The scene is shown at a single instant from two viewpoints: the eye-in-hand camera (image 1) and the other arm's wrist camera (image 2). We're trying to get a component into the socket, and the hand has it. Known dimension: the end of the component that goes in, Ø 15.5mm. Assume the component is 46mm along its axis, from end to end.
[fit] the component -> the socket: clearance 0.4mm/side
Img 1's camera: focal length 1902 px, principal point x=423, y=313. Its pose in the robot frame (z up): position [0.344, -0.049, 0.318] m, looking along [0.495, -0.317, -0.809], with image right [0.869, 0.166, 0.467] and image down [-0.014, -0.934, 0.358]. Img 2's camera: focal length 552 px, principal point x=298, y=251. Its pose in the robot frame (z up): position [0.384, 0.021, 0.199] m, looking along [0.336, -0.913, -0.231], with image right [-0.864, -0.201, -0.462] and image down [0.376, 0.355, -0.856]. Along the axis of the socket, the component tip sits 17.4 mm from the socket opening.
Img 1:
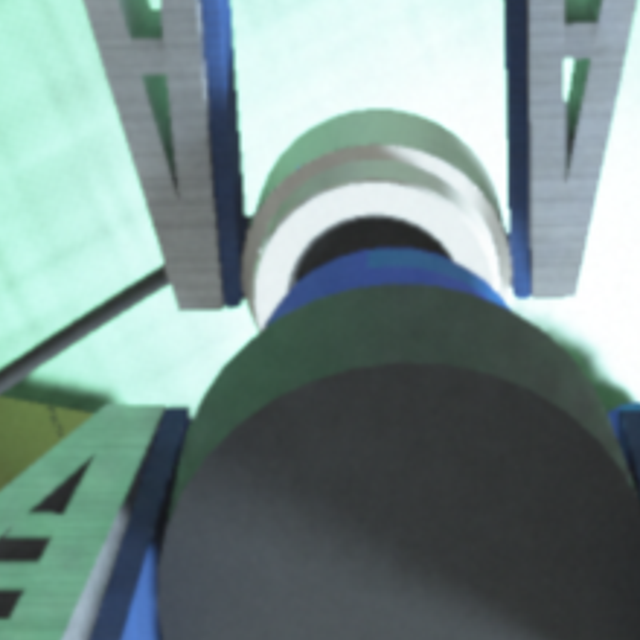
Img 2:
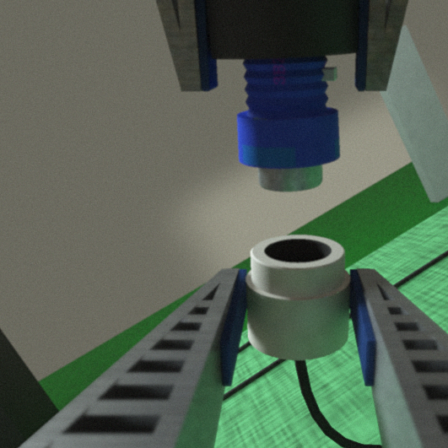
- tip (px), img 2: x=290, y=183
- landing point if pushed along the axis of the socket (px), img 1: x=392, y=296
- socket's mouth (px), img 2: x=297, y=250

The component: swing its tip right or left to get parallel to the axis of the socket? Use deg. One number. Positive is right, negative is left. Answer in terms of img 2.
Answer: -2.0

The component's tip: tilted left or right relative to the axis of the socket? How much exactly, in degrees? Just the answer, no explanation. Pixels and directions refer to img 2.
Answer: 2.0° right
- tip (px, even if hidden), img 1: x=390, y=358
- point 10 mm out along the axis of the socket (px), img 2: x=297, y=212
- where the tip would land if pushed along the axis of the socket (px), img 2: x=291, y=250
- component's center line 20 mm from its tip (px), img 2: x=286, y=98
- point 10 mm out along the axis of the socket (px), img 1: x=373, y=334

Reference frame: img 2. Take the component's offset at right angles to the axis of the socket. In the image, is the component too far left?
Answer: Yes

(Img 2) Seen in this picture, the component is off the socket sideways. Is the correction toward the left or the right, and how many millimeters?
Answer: Toward the right, 2 mm
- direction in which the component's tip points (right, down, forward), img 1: [-0.04, -0.31, 0.95]
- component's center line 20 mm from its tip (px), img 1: x=397, y=445
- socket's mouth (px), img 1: x=375, y=299
